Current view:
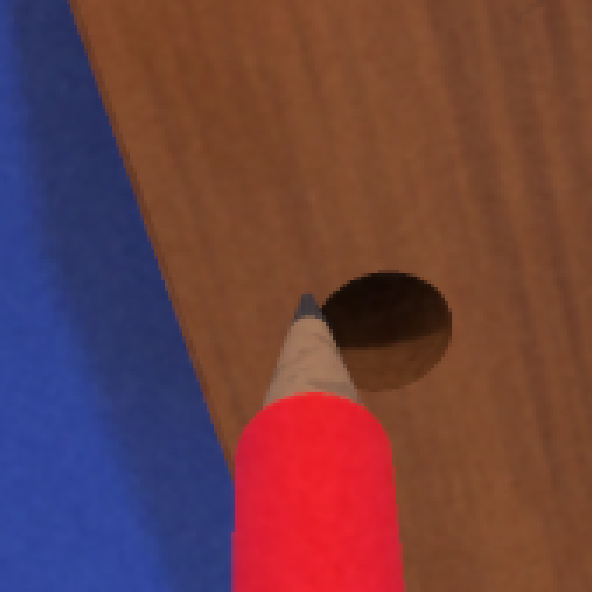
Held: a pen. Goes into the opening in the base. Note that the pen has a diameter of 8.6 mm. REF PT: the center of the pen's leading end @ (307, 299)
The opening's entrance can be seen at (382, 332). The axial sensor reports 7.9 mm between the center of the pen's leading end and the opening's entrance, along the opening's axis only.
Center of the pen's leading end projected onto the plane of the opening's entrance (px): (292, 234)
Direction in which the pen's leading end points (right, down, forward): [0.01, -0.54, 0.84]
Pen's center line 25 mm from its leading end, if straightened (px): (365, 548)
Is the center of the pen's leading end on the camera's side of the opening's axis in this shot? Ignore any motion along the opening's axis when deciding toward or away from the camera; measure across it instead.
Yes
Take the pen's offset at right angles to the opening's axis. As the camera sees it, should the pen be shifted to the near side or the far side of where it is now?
the far side
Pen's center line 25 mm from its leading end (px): (315, 520)
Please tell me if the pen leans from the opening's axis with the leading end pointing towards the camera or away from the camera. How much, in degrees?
Away, 6°
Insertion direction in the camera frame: [-0.10, -0.60, 0.79]
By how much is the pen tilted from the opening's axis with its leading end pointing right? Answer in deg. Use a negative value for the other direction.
+5
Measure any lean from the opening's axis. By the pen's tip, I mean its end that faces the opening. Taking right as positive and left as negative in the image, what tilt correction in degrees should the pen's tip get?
-5°
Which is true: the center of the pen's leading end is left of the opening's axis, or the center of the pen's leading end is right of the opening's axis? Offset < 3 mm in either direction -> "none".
Left
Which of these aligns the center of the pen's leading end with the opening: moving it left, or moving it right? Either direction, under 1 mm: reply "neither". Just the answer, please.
Right
